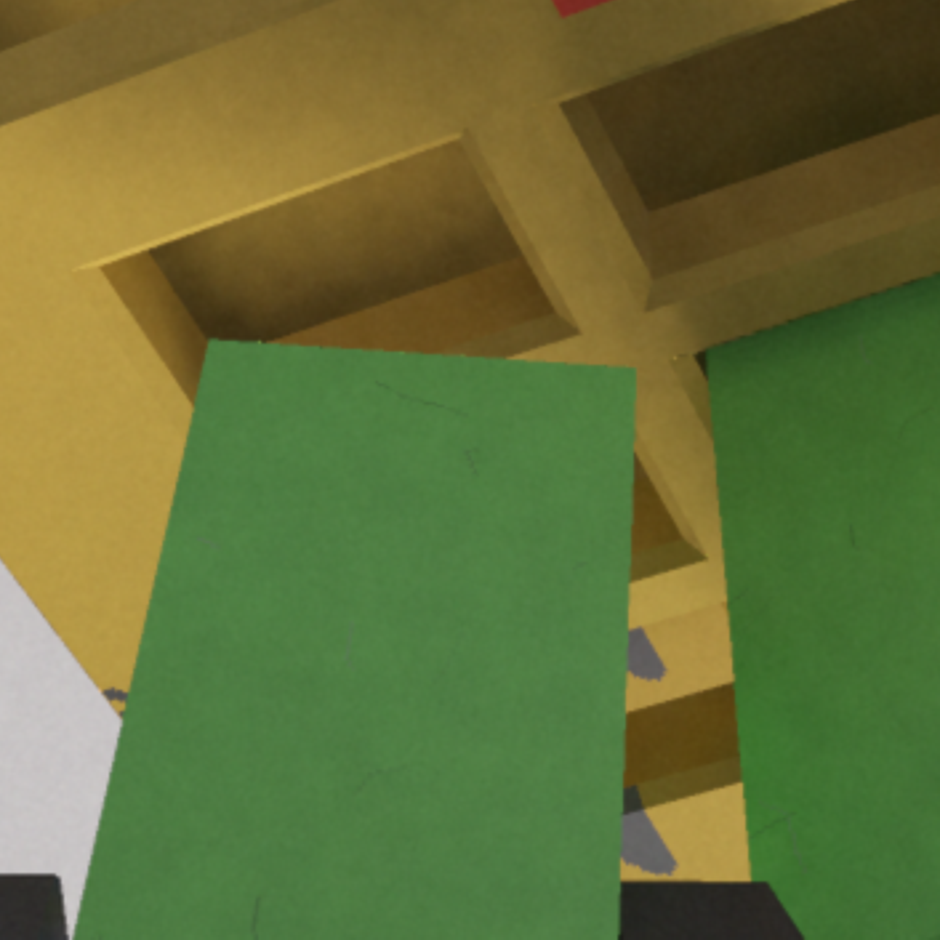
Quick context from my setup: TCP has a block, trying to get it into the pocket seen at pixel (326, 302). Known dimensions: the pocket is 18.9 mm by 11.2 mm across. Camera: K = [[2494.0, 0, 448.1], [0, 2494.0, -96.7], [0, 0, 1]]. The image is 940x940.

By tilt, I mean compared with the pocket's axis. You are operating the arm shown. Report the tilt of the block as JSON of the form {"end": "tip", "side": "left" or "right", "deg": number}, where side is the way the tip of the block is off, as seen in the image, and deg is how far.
{"end": "tip", "side": "right", "deg": 2.8}
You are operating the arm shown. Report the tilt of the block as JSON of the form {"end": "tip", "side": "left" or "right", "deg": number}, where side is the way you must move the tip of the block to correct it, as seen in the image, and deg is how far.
{"end": "tip", "side": "left", "deg": 2.8}
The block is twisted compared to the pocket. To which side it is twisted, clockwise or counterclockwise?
Clockwise
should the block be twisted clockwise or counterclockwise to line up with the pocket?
counterclockwise
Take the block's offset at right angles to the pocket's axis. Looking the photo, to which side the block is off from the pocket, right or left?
Right
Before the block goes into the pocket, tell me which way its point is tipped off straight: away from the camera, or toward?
Toward
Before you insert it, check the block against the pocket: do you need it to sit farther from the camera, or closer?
Farther
